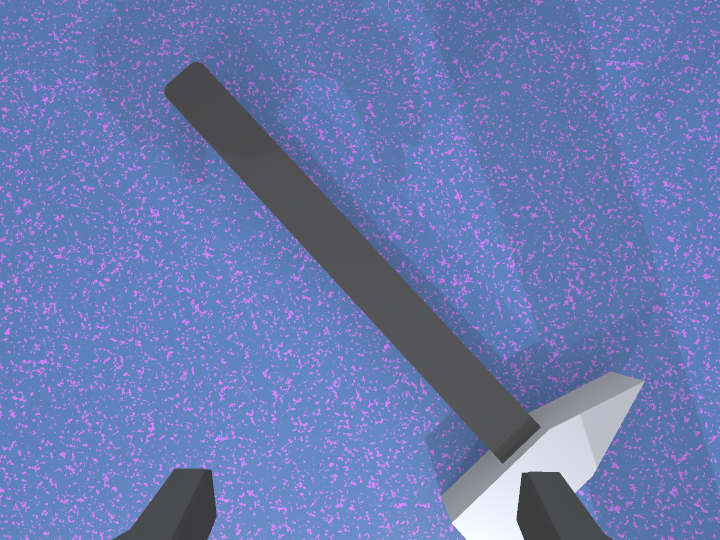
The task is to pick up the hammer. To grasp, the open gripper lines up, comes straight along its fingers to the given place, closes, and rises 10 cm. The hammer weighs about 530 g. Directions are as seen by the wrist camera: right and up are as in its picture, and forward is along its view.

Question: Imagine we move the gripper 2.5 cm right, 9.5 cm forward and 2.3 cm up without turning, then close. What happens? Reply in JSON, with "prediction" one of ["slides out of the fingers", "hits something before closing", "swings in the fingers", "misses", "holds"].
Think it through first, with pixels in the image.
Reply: Open fingertips: [331, 346] and [500, 347]
Their height above the table: 1.0 cm
Way in: clear.
The fingers overlap it by 1.3 cm from their tips.
Width at the pads: 5.4 cm
Once gripped, the pads press on it about 25° from head-on.
Weight: about 530 g
Center of mass: [505, 438]
That's more twist than the pads can resist.
Answer: {"prediction": "swings in the fingers"}

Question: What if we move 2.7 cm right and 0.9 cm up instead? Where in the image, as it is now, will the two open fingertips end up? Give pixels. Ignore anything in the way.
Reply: [313, 458] and [618, 460]

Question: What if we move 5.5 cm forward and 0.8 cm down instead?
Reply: [260, 442] and [468, 444]
